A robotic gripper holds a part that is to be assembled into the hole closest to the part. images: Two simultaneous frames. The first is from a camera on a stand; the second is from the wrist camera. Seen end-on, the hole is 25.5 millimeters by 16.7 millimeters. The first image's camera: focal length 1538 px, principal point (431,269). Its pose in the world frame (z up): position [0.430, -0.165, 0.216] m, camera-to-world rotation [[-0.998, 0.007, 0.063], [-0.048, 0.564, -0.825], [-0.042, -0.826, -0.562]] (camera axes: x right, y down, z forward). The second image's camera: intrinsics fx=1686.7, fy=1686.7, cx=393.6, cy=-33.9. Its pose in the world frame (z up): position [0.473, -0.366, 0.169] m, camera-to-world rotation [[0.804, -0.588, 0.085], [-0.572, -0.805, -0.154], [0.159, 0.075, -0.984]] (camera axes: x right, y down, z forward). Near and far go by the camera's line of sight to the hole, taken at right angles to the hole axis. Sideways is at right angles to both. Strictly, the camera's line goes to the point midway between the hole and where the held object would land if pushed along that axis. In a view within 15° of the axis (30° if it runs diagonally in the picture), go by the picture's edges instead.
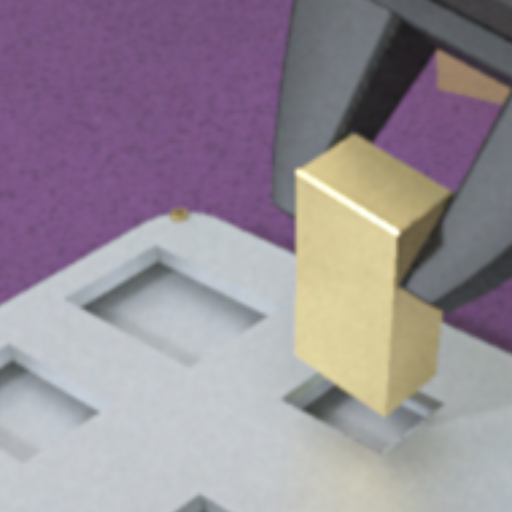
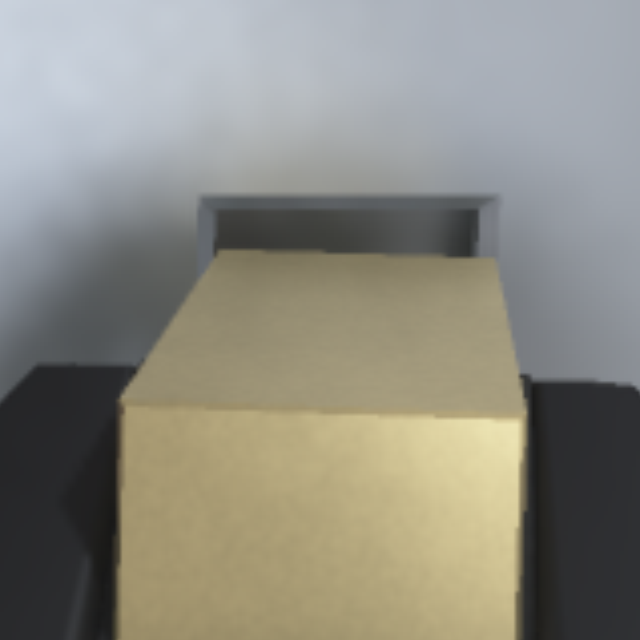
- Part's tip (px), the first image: (365,366)
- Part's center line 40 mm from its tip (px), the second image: (328,485)
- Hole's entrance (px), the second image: (348,299)
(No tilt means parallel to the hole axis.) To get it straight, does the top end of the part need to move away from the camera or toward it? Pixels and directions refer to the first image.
Away
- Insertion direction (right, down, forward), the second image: [-0.16, -0.08, 0.98]
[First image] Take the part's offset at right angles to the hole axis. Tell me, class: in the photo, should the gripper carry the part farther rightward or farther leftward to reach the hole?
It should carry it farther leftward.
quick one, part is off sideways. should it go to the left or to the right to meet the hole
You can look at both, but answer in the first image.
to the left
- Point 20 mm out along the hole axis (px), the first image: (355,324)
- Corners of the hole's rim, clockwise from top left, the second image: (216,212), (482,212), (476,382), (211,387)
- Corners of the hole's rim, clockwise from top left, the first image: (290,398), (344,359), (434,404), (380,446)
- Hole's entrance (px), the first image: (361,401)
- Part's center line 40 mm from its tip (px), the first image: (372,221)
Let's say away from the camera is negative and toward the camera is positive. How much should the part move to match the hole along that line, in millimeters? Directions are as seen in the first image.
+0.7 mm
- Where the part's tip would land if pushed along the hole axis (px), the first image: (368,399)
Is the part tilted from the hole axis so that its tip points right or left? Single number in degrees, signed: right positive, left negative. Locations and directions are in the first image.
-5.2
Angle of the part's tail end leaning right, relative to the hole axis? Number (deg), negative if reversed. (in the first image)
5.2
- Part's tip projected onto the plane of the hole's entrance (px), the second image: (342,314)
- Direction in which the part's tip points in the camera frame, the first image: [-0.06, 0.73, 0.68]
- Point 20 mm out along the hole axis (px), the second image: (380,363)
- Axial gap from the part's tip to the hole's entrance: 8.7 mm
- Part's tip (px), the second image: (355,341)
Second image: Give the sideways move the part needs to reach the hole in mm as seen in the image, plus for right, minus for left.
+1.1 mm
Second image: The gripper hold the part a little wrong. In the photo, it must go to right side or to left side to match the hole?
Right side
